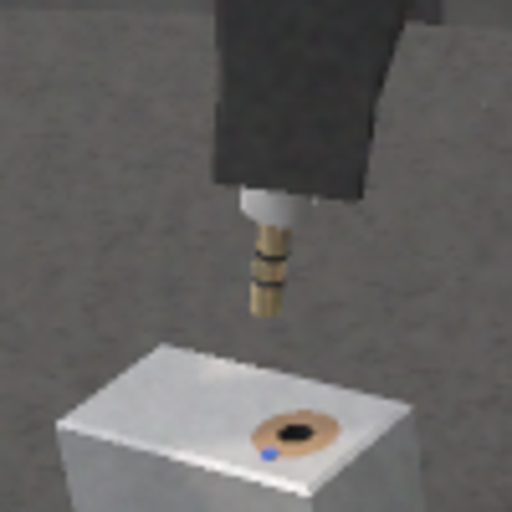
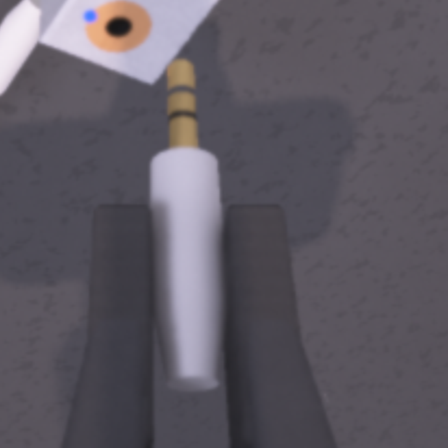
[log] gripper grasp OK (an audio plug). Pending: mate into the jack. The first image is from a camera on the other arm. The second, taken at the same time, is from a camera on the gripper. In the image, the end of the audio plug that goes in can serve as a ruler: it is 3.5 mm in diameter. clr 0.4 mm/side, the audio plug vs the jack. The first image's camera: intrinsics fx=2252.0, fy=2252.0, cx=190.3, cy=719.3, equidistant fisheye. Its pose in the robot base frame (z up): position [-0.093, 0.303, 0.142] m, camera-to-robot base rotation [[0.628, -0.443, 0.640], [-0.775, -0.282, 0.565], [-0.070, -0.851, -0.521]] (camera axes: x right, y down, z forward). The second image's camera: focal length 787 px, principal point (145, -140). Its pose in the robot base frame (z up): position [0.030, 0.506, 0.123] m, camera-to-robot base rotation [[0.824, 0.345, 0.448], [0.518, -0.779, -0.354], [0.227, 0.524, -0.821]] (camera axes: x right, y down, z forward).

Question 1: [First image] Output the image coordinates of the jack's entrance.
(295, 434)

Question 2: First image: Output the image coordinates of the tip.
(264, 311)

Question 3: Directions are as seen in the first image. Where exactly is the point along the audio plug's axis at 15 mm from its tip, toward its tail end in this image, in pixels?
(278, 198)

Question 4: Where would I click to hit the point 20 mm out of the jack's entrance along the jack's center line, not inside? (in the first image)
(270, 274)

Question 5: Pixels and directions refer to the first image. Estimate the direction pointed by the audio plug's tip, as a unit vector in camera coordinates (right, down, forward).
[-0.08, 0.70, 0.71]

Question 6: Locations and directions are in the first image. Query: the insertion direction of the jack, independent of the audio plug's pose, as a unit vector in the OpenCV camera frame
[0.16, 0.78, 0.61]

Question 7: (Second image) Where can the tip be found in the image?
(180, 64)

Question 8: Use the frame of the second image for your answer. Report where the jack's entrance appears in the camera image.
(118, 26)

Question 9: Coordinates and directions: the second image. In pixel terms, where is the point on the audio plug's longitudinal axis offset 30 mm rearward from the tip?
(189, 307)

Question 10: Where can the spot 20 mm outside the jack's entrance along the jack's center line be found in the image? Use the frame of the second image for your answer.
(131, 130)

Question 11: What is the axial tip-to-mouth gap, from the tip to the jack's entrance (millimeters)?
11.6 mm

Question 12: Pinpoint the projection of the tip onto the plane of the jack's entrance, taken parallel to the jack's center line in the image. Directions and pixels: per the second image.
(169, 9)

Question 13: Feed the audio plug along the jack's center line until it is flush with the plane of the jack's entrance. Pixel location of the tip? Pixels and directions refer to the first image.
(278, 401)

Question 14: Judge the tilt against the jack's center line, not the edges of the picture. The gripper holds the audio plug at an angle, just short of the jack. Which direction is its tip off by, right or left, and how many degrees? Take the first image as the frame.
Left, 13 degrees

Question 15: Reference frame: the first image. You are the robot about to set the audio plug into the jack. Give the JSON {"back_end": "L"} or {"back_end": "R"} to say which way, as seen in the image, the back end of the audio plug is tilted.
{"back_end": "R"}

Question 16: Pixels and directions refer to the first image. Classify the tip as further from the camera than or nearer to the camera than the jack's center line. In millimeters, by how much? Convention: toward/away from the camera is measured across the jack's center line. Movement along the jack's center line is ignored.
further, 7.8 mm

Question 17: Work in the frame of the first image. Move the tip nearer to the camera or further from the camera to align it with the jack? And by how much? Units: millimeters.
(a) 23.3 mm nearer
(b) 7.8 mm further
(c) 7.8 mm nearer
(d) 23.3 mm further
c

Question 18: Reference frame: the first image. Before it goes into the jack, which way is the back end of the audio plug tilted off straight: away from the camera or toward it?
The back end is tilted 9° toward the camera.

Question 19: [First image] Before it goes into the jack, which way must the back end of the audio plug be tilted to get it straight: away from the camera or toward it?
The back end must be tilted 9° away from the camera.

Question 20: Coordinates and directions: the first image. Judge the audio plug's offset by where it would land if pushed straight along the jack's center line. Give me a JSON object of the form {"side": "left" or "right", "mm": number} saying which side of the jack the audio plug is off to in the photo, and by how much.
{"side": "left", "mm": 1.3}

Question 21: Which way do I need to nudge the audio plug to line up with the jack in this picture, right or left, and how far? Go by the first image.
Right, 1.3 mm

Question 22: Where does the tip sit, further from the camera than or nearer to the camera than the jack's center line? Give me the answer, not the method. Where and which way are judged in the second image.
nearer

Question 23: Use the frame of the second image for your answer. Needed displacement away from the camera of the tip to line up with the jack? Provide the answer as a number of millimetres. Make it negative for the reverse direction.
1.6

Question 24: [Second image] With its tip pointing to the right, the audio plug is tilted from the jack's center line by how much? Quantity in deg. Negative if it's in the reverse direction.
8

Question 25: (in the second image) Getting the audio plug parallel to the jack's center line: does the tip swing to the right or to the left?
left
